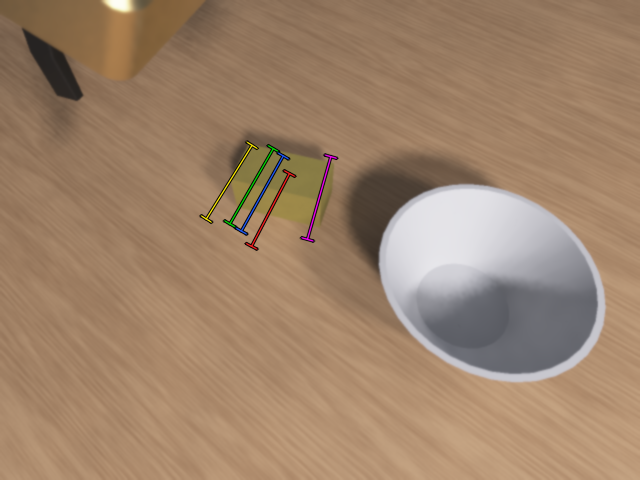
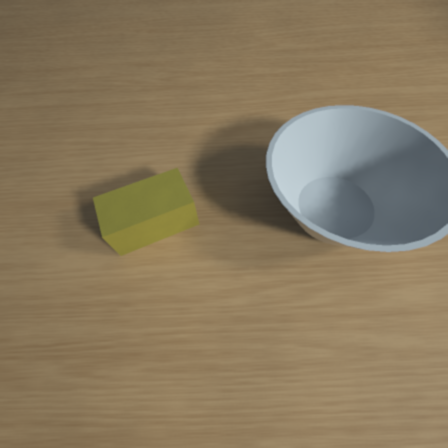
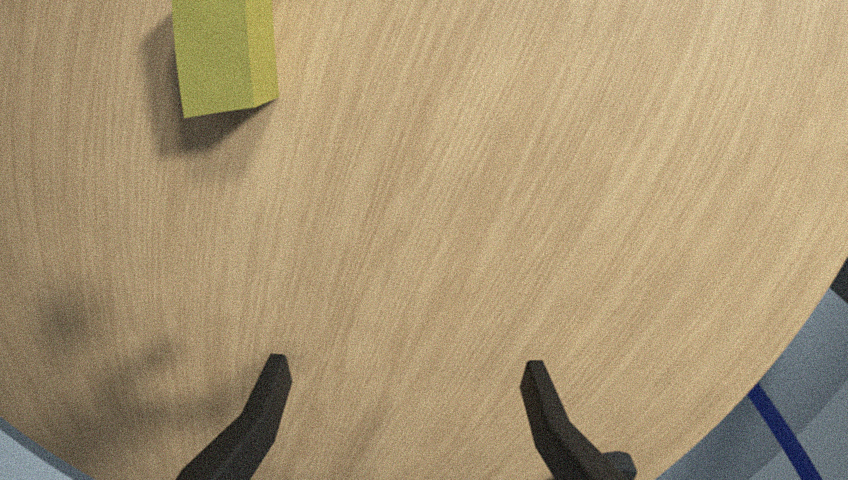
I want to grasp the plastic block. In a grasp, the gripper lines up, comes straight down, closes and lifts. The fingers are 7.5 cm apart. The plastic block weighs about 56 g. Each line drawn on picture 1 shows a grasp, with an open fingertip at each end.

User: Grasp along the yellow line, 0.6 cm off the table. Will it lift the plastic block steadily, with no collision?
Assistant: No.
